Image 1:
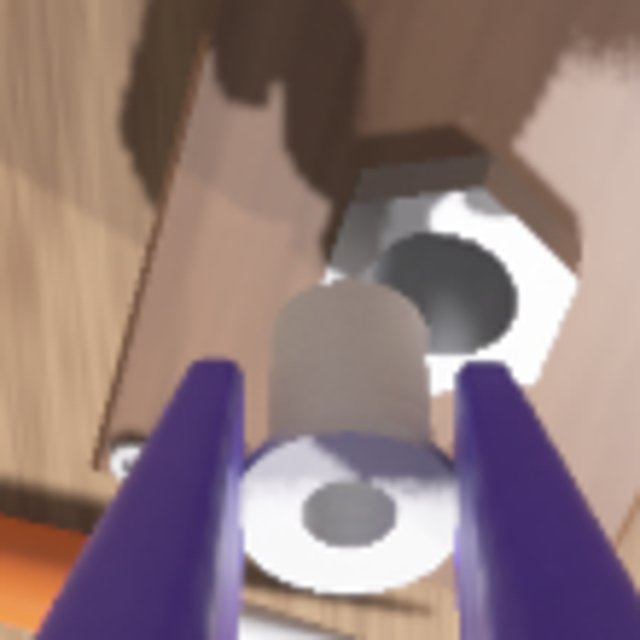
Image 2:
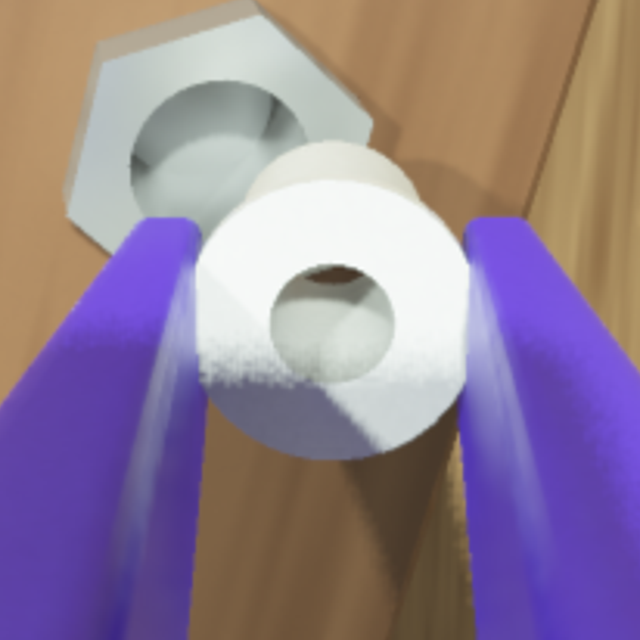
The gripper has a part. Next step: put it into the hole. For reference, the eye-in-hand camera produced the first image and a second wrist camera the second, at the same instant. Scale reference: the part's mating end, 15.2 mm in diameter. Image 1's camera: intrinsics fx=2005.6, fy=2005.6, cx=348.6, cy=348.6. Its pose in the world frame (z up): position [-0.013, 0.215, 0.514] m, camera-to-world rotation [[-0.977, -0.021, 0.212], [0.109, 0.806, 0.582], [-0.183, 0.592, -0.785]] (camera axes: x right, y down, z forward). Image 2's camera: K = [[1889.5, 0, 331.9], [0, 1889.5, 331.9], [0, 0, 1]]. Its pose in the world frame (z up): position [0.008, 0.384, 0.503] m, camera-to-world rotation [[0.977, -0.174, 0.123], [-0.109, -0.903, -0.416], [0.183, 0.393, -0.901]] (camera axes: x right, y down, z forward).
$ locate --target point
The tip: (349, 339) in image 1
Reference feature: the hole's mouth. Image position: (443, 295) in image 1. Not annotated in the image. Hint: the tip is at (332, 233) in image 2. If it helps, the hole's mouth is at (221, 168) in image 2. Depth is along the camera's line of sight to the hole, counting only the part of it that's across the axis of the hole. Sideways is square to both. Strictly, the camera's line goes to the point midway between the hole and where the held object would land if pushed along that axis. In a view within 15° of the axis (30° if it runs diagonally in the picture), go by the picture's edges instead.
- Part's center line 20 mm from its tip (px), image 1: (349, 488)
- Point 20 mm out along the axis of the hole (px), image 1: (411, 417)
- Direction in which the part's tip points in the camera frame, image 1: [0.00, -0.67, 0.74]
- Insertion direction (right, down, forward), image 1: [0.18, -0.59, 0.78]
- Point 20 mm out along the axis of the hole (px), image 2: (255, 251)
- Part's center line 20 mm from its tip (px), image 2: (332, 309)
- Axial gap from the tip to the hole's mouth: 12 mm
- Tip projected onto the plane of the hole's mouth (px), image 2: (307, 186)
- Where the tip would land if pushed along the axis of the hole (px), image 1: (370, 271)
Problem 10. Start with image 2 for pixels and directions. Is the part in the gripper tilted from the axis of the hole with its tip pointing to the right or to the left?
Right
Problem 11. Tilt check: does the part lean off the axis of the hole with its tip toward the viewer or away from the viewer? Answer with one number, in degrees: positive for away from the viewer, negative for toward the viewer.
9
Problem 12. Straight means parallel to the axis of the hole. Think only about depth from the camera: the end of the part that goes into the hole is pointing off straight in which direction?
Away from the camera
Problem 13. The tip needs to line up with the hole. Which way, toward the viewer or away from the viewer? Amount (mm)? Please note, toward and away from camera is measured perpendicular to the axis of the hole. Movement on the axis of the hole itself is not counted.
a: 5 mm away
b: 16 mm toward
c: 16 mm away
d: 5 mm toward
d
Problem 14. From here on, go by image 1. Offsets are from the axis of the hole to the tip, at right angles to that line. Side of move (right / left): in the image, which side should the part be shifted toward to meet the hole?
Right
